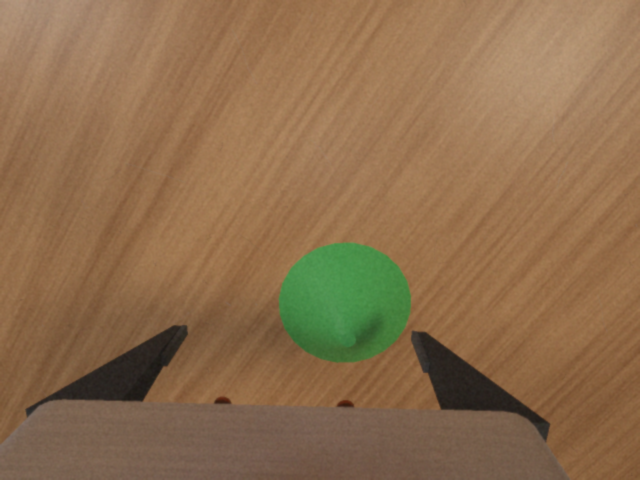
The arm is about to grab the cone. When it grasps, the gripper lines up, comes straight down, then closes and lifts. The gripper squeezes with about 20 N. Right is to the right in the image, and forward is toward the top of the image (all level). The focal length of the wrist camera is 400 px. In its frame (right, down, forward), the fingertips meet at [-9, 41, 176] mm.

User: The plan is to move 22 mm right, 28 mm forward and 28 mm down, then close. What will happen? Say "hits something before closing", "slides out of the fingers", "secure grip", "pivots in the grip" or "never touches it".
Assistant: never touches it
